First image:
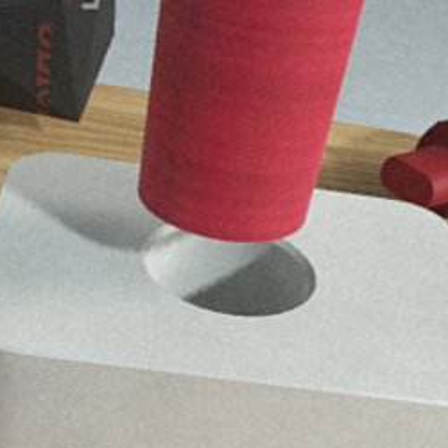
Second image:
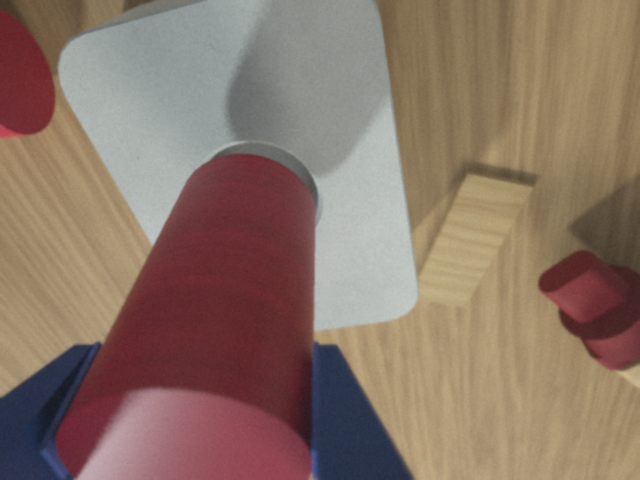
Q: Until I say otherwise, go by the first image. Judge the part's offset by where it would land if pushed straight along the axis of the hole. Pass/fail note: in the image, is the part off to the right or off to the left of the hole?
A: Off to the left

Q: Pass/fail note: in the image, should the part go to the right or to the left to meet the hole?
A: To the right

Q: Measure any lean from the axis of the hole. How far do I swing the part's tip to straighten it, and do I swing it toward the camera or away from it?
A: 2°, away from the camera

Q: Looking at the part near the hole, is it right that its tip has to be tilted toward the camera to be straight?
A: No
